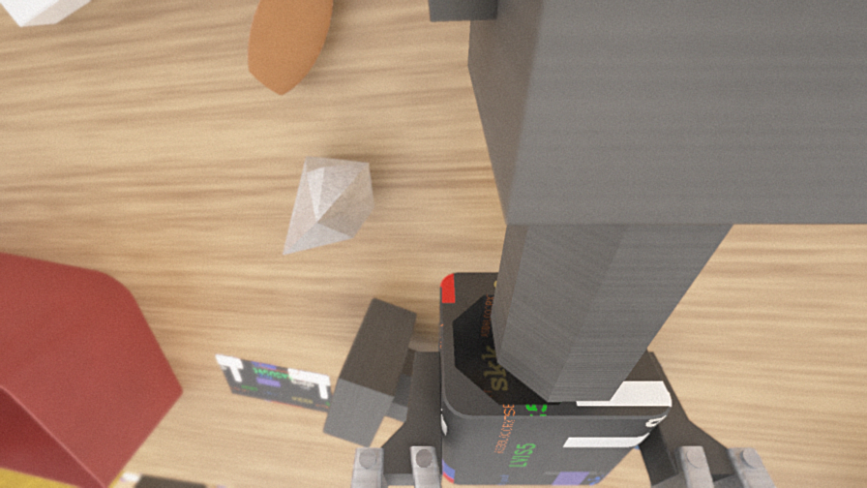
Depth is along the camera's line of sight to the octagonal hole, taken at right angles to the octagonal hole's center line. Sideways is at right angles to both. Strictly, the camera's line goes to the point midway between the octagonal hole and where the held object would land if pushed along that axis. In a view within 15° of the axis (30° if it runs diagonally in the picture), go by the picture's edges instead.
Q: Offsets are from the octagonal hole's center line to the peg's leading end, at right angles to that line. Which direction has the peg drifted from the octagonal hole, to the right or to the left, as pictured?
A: It has drifted to the right.
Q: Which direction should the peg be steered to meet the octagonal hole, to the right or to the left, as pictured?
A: It should be steered to the left.
